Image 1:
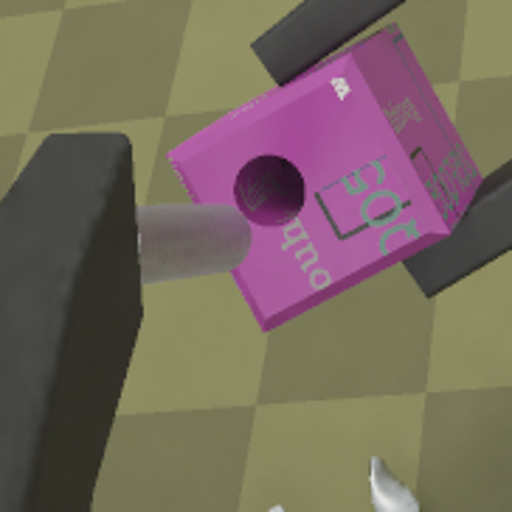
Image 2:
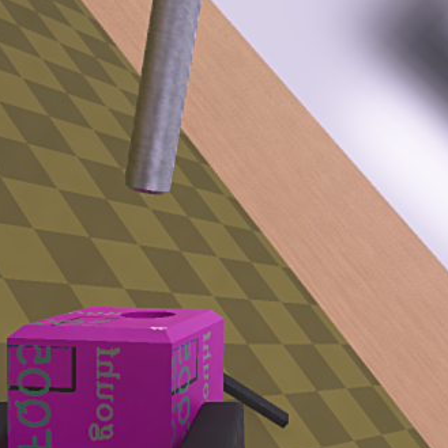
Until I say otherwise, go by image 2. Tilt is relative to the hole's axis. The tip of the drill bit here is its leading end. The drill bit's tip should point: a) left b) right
b

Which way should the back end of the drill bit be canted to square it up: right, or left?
It should be canted left.

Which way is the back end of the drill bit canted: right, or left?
It's canted right.

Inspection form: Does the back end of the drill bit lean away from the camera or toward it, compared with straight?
The back end leans 10° toward the camera.

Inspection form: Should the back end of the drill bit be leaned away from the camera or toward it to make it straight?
The back end should be leaned 10° away from the camera.
